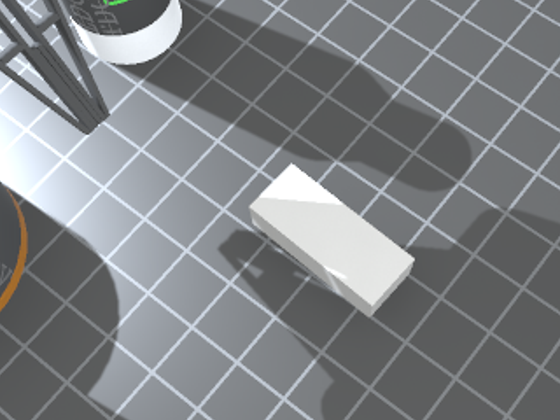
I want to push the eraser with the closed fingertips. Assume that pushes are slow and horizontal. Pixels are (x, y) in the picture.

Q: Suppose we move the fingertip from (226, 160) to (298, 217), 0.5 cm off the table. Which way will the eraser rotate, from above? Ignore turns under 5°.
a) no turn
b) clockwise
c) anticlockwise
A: a
